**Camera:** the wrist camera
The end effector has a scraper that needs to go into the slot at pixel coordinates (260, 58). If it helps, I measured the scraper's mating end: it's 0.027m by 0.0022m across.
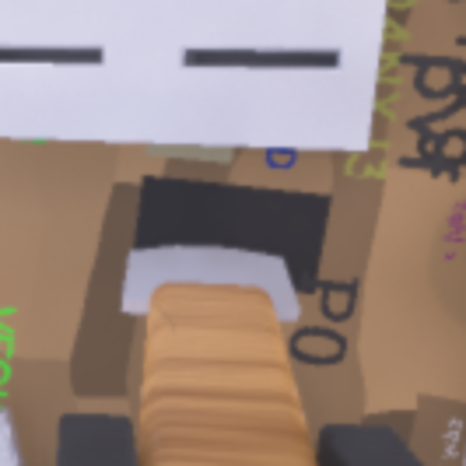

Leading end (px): (203, 250)
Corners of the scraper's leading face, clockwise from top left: (176, 245), (231, 248), (230, 254), (176, 251)
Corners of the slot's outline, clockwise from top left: (184, 48), (340, 51), (338, 69), (183, 66)
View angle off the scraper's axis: 14°
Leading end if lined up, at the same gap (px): (257, 57)
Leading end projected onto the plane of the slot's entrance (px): (208, 242)
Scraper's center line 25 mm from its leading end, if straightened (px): (189, 270)
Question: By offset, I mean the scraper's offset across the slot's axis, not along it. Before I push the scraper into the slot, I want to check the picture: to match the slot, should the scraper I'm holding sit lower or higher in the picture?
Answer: higher
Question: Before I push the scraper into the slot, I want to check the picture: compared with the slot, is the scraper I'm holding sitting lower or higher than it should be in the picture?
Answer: lower
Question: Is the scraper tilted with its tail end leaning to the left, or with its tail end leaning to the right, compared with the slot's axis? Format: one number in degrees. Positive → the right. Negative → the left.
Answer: +7
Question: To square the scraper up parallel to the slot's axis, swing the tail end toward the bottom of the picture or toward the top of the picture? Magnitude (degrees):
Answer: 6° up
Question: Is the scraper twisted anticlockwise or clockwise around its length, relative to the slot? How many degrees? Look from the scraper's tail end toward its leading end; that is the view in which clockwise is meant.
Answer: 0°
